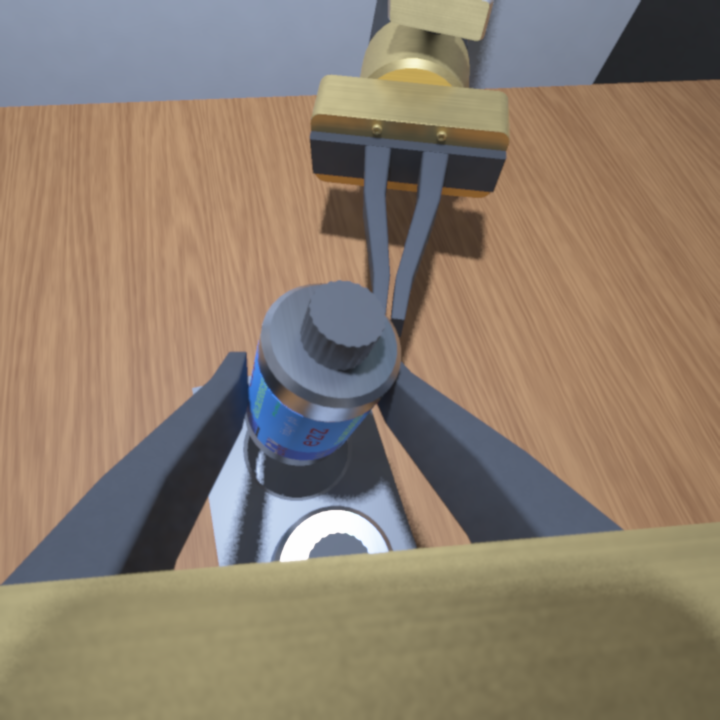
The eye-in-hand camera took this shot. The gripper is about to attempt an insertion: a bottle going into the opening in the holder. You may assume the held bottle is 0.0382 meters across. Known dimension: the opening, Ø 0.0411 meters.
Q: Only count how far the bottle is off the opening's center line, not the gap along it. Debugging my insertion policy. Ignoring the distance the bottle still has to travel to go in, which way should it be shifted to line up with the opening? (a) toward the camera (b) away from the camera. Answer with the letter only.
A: a
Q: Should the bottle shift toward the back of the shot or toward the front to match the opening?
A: Toward the front
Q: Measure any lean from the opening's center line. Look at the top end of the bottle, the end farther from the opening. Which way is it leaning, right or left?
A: Right
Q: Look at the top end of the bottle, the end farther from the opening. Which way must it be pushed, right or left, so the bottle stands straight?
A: Left
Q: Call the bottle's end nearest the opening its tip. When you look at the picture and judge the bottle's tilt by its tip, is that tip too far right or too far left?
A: The tip is too far left.
